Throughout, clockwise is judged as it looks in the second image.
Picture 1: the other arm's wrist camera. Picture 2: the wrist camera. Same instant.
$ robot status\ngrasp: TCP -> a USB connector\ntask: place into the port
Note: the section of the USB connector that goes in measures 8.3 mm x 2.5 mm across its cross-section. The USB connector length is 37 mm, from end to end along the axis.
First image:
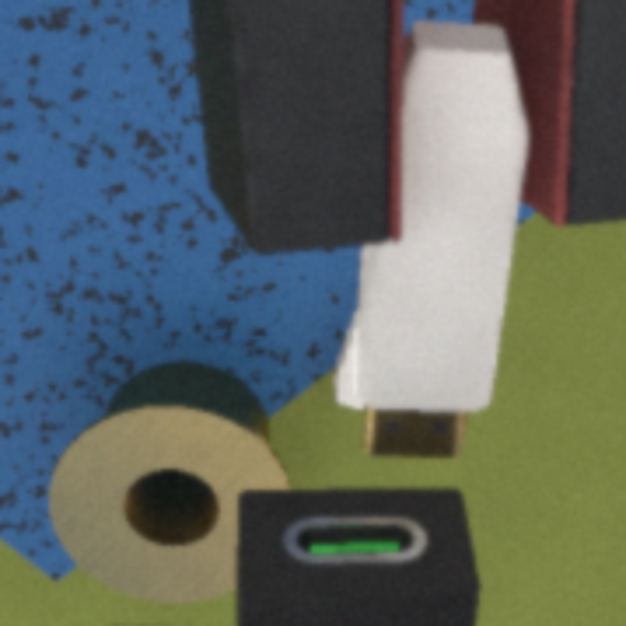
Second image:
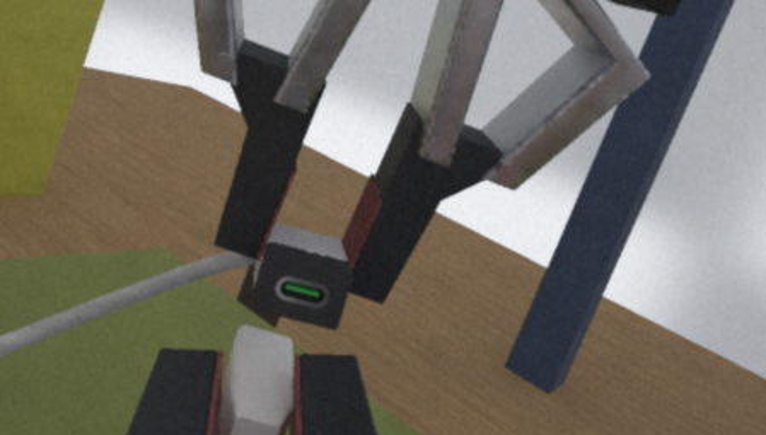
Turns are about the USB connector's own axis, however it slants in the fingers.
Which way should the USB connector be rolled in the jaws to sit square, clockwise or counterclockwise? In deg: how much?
counterclockwise, 14 deg
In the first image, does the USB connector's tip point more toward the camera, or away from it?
away
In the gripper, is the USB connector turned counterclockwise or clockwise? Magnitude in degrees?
clockwise, 14 deg
